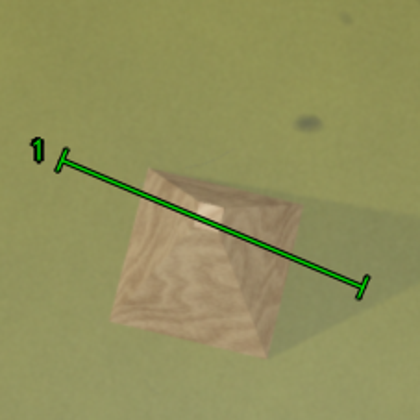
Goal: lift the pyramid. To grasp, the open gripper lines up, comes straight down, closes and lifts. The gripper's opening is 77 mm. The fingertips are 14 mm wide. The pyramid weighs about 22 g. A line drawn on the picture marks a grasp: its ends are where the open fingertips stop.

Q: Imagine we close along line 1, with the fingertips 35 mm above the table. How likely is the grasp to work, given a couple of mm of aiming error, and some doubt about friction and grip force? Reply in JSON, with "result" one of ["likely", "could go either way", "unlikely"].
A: {"result": "likely"}
